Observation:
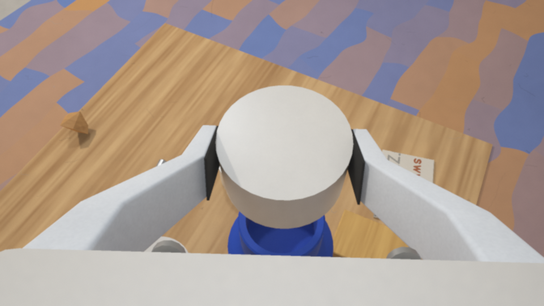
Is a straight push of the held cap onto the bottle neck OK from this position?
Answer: Yes. It's lined up and straight, so guide it straight on.

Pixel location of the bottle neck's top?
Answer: [281, 218]

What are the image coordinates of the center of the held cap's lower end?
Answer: [283, 172]

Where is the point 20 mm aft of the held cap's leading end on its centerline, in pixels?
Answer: [284, 140]

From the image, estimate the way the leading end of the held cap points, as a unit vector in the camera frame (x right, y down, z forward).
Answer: [0.01, 0.52, 0.85]

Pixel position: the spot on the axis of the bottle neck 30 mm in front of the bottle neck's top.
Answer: [283, 183]

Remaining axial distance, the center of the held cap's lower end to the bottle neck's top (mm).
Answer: 38.3 mm

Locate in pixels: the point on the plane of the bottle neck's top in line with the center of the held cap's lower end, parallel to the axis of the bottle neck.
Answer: [281, 218]

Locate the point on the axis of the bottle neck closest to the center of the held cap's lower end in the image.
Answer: [283, 172]
